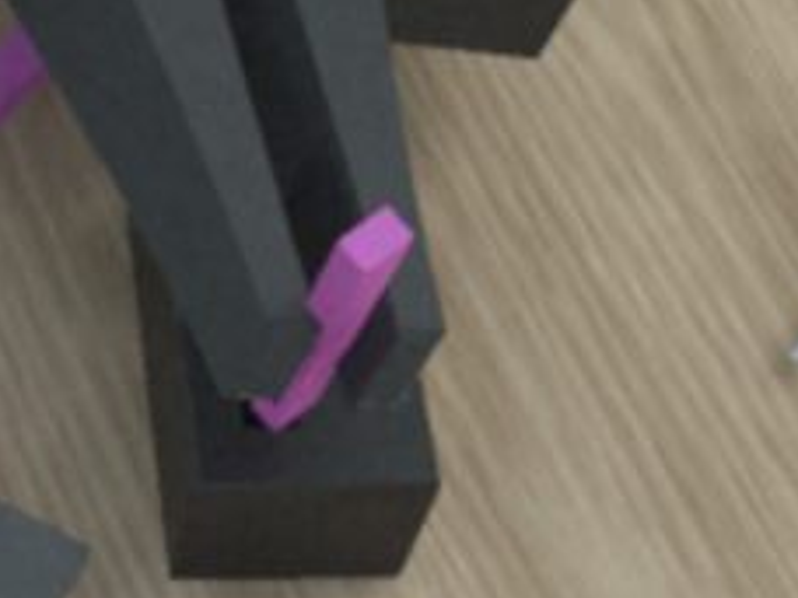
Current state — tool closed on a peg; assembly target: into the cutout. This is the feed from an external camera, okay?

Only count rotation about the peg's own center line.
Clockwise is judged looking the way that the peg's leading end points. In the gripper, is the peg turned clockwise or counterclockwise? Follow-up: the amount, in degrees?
34 degrees counterclockwise
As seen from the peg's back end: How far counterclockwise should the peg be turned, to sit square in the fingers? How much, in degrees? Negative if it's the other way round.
-34
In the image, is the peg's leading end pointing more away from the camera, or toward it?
Away
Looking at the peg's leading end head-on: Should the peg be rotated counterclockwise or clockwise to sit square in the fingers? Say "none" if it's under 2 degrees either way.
Counterclockwise
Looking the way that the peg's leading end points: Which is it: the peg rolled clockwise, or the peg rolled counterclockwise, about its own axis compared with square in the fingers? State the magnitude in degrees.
34 degrees counterclockwise
